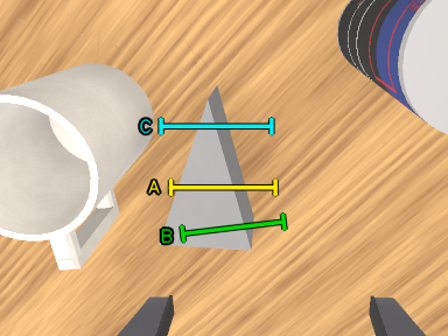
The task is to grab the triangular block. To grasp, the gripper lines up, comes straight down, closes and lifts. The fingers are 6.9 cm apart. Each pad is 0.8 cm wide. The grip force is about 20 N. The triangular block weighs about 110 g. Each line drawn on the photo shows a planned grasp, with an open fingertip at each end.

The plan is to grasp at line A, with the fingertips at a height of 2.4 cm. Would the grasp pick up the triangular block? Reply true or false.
true
